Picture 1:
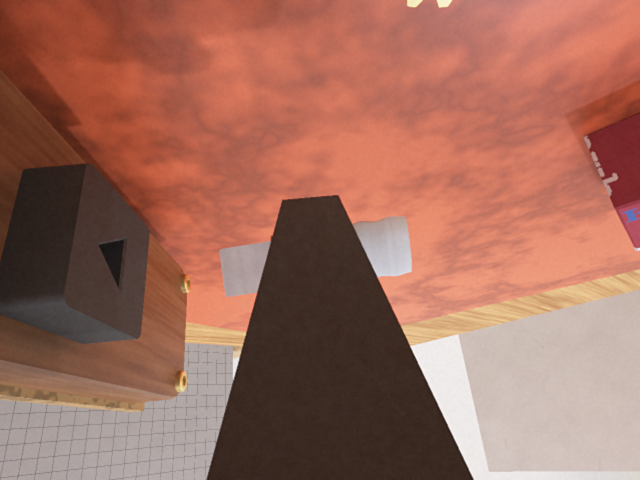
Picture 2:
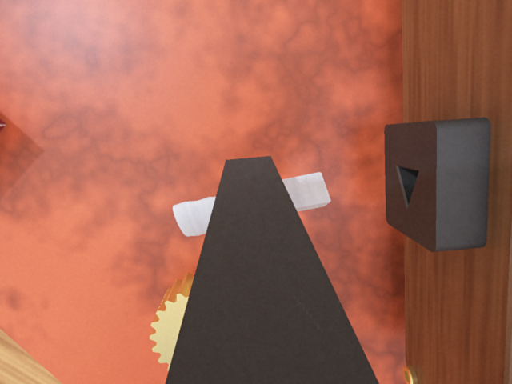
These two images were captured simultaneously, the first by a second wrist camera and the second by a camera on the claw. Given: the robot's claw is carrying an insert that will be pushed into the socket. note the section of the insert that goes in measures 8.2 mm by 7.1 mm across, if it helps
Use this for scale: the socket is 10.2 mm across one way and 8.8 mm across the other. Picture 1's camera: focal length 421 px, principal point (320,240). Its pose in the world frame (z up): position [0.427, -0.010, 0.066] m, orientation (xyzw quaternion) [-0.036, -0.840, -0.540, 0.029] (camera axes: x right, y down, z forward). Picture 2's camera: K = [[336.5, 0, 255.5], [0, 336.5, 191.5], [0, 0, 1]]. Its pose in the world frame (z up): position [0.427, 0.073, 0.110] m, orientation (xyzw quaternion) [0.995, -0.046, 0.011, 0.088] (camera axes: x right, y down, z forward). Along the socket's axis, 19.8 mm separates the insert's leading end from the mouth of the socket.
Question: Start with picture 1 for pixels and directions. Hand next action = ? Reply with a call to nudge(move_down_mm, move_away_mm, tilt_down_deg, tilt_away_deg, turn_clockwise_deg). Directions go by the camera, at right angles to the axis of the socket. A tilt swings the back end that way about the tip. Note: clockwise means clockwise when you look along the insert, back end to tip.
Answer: nudge(-4.5, 1.9, 4, 5, -40)
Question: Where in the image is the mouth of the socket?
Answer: (116,257)
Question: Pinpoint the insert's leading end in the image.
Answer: (226,273)
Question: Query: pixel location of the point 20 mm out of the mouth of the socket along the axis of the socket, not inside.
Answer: (227,247)
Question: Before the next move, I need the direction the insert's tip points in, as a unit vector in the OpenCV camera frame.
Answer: [-0.98, 0.16, 0.08]
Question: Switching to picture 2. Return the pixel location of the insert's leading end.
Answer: (325,193)
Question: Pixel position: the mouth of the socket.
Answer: (406,181)
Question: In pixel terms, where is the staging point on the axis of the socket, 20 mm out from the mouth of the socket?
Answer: (320,189)
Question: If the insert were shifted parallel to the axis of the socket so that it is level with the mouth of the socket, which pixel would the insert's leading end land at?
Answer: (417,184)
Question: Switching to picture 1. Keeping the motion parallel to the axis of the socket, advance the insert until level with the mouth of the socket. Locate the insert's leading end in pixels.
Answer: (113,283)
